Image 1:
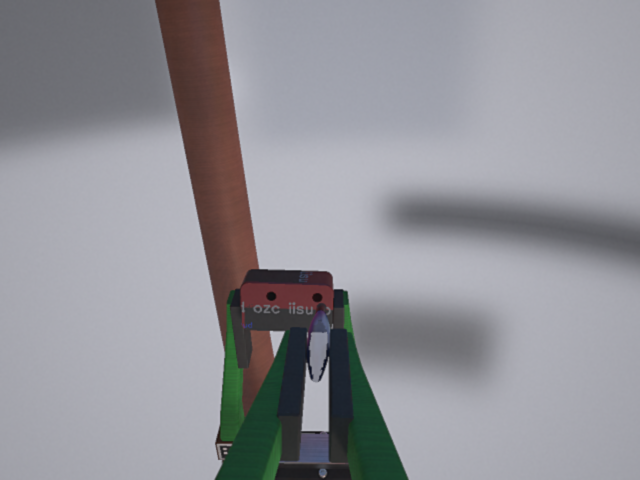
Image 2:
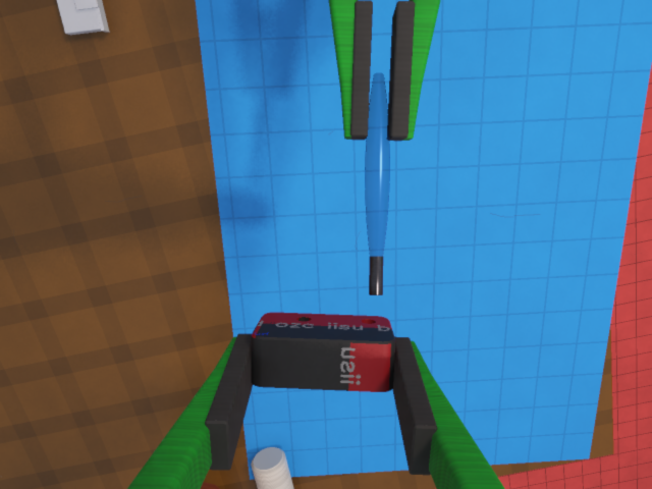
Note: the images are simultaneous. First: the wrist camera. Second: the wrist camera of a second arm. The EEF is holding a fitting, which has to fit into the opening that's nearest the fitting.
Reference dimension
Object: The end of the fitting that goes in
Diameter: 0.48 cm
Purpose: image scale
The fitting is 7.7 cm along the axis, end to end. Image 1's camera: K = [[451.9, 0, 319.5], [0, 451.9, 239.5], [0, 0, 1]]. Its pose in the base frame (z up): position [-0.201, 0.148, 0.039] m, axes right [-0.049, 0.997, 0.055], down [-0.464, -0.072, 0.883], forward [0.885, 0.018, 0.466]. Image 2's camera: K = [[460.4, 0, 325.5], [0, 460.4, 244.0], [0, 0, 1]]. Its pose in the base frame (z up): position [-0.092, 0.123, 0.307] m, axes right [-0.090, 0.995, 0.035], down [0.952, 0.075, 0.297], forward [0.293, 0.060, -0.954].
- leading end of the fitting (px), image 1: (321,307)
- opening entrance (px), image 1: (317,297)
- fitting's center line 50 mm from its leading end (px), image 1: (318,344)
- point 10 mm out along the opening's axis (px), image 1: (316,307)
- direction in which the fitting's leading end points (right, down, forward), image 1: [0.02, -0.11, 0.99]
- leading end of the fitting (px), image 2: (375,295)
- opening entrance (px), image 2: (368,321)
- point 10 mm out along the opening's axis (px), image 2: (369,292)
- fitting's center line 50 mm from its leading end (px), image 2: (377,149)
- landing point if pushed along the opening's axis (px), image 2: (374,321)
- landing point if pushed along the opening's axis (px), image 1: (321,298)
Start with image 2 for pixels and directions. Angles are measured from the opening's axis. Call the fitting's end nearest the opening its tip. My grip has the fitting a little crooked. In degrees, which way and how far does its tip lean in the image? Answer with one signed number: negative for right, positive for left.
-2°
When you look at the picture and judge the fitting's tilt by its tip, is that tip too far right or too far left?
The tip is too far right.
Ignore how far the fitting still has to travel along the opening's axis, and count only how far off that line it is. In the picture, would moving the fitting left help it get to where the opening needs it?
Yes
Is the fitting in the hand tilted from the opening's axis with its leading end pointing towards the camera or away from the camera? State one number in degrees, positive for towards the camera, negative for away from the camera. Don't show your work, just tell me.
13
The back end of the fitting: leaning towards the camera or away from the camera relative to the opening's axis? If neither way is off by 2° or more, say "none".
away
